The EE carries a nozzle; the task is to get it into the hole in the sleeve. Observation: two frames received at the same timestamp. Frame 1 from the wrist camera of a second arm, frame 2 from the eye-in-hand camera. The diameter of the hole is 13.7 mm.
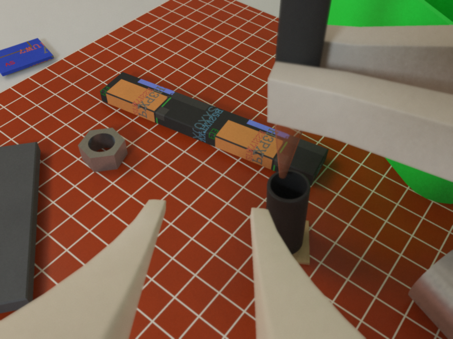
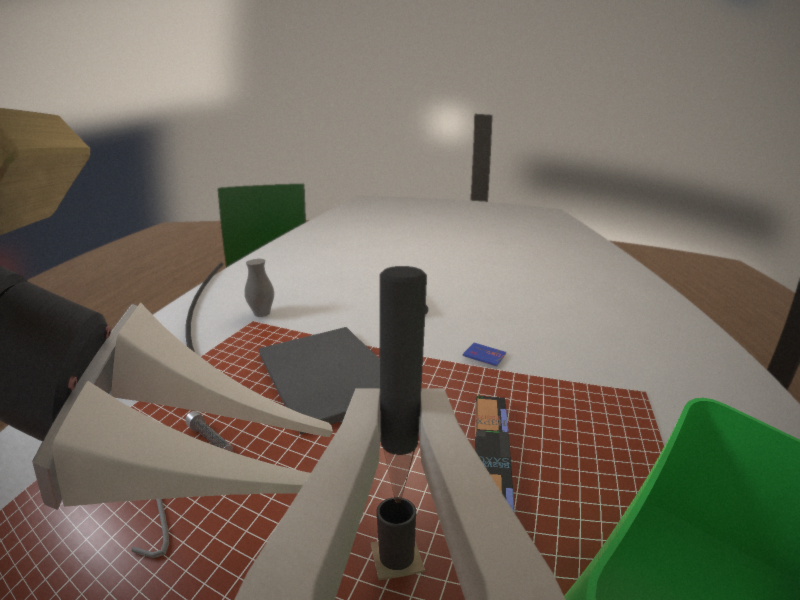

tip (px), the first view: (282, 176)
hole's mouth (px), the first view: (288, 185)
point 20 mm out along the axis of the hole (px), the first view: (291, 146)
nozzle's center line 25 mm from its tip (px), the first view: (289, 125)
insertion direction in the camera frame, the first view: [0.05, 0.67, 0.74]
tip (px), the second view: (397, 500)
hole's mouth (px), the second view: (396, 510)
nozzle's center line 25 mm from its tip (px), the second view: (398, 459)
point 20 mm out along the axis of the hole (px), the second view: (396, 478)
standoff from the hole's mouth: 3.4 mm
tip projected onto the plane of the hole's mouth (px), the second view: (397, 506)
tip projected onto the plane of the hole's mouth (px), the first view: (282, 182)
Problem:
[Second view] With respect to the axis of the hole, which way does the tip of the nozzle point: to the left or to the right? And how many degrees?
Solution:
1° left
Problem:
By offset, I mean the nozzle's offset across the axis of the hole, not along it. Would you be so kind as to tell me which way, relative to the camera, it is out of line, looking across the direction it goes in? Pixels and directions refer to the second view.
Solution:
Away from the camera
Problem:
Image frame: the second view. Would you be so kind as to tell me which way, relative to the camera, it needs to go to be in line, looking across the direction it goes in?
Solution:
Toward the camera
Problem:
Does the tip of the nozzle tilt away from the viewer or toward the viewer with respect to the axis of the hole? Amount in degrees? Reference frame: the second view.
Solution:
2° away
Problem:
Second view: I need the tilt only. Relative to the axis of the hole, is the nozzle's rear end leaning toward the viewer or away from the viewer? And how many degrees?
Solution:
2° toward
